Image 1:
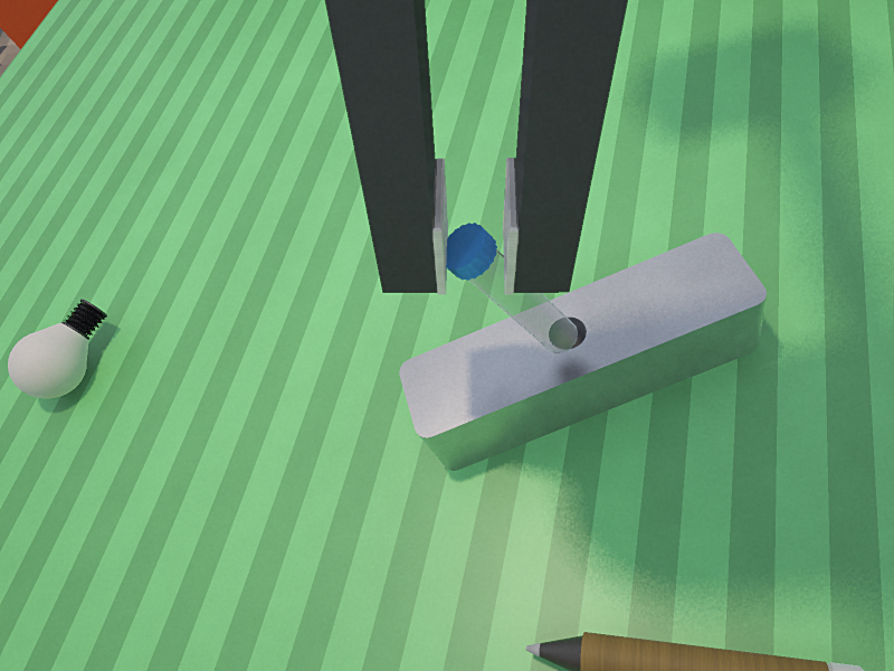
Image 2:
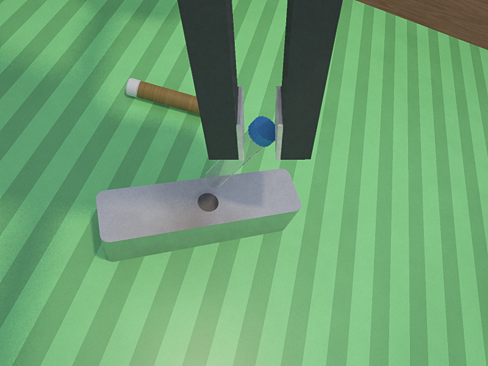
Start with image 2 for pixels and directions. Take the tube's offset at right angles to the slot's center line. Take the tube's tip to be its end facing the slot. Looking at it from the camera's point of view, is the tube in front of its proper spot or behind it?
behind

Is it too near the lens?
No

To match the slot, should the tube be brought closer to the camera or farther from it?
Closer

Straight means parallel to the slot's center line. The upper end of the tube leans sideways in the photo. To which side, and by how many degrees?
Right, 18°
